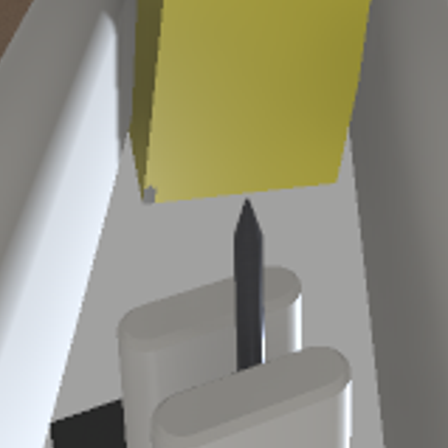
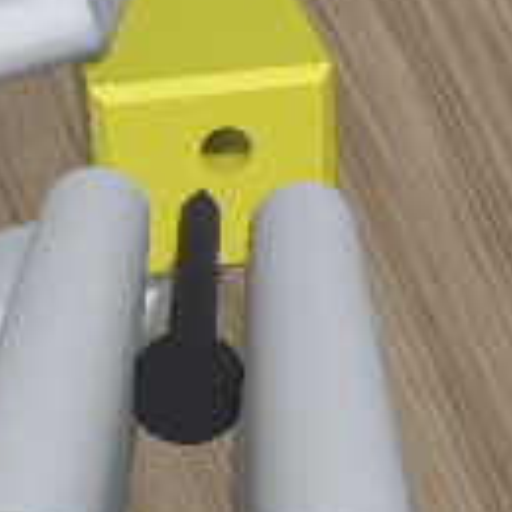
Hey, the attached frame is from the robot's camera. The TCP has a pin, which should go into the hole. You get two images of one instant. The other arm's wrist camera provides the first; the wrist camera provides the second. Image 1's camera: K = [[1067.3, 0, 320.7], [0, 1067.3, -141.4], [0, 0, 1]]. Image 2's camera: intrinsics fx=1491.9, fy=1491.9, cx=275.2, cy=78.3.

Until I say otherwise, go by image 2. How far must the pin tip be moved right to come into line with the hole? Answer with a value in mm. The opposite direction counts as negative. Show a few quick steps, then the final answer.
Leading end at (201, 191), hole at (226, 151)
Gap along the axis ≈ 7.1 mm
Pushed straight in, it lands at (188, 147)
Its miss has a component of 35.3 px left
Scale that way ≈ 13.84 px/mm
Offset = 35.3 / 13.84 = 2.6 mm
So: 2.6
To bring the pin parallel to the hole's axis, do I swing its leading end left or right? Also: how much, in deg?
Left, 7°
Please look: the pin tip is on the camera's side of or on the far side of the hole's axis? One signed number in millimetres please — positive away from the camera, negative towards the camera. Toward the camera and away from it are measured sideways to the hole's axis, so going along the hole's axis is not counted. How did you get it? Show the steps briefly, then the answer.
Image 2: leading end at (201, 191), hole at (226, 151)
Image 1: leading end at (247, 199), hole at (243, 119)
Let g be the gap along the axis, d the offset away from image 2's camera, and s the offset to the right in image 2
s ≈ -2.5 mm
In image 2 it looks 2.0 mm out along the axis: 0.45 g + 0.89 d + 0.02 s = 2.0
In image 1 it looks 6.9 mm out along the axis: 0.75 g + 0.06 d - 0.66 s = 6.9
Solving: g = 7.1 mm, d = -1.3 mm
So: -1.3
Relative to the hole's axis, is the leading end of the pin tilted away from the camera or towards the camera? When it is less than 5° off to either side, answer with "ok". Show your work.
Leading end at (201, 191)
20 mm back along its center line: (192, 323)
If it were straight, that would be at (250, 352)
The difference has a component of 42.4 px towards the camera
At about 15.28 px/mm, that's 42.4 / 15.28 = 2.8 mm
Its back end leans asin(2.8 / 20) = 8° that way, so its leading end points away from the camera
So: Away
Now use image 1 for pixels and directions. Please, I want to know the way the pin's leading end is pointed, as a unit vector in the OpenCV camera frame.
[0.01, -0.93, -0.36]
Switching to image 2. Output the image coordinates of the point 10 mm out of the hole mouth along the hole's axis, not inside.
(249, 214)
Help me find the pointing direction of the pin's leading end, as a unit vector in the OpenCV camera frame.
[-0.02, -0.29, 0.96]
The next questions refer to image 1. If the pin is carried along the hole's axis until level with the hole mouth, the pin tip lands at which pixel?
(256, 140)
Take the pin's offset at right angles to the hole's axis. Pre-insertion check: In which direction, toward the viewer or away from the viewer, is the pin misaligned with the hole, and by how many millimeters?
Toward the viewer, 2.4 mm
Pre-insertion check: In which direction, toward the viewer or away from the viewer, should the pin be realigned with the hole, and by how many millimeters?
Away from the viewer, 2.4 mm
